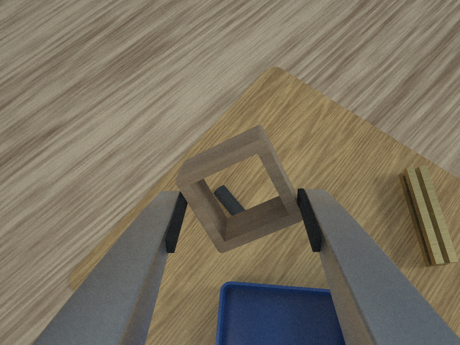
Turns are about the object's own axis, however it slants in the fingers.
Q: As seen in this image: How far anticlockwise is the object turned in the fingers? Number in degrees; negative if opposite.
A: 26
